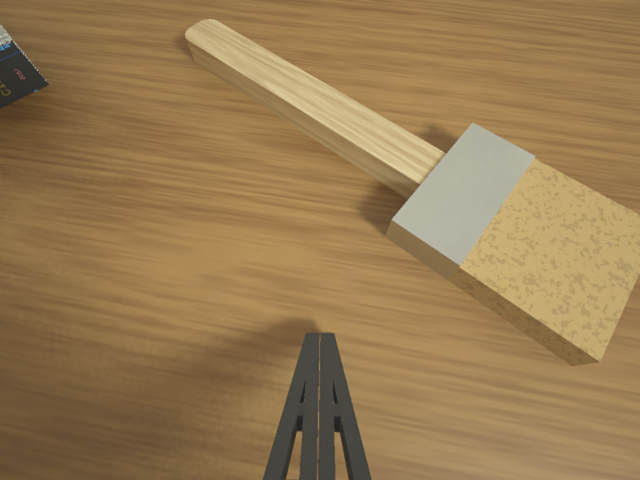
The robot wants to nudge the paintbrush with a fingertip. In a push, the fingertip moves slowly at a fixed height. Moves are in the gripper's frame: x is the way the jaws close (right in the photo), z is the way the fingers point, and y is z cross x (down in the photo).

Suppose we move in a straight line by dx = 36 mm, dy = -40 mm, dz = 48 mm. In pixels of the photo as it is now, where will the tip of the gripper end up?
(417, 174)

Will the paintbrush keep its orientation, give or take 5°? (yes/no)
yes

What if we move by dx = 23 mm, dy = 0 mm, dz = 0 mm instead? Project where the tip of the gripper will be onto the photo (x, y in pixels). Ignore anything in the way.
(394, 340)

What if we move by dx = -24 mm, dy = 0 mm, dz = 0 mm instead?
(241, 337)

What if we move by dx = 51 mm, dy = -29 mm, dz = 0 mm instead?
(508, 258)

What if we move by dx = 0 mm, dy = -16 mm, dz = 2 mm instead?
(320, 290)

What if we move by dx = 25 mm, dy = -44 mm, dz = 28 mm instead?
(400, 176)
